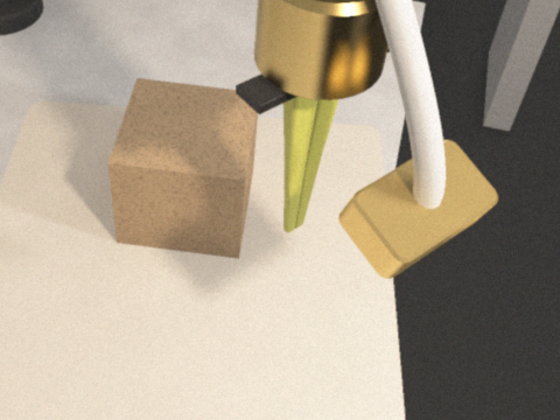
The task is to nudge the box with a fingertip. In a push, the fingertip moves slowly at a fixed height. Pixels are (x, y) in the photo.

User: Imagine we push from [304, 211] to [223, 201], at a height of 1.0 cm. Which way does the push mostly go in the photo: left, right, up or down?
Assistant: left

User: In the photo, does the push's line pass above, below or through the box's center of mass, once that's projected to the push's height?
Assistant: Through it

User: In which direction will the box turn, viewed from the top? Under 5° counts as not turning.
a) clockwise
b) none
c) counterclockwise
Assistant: b
